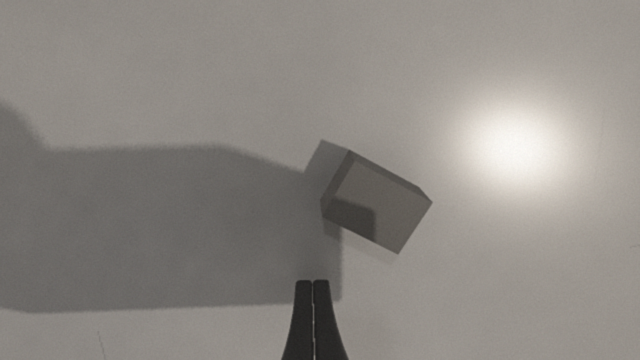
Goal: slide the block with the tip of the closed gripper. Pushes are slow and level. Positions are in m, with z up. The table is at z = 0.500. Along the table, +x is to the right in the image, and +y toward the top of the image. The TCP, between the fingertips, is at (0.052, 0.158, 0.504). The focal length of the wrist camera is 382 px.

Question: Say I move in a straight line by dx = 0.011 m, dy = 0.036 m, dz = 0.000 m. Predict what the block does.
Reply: It slides, and turns clockwise by about 35° (seen from above).

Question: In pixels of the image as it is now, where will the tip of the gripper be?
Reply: (342, 201)

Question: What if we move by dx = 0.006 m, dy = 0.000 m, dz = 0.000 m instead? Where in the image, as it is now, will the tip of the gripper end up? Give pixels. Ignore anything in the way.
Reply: (329, 291)
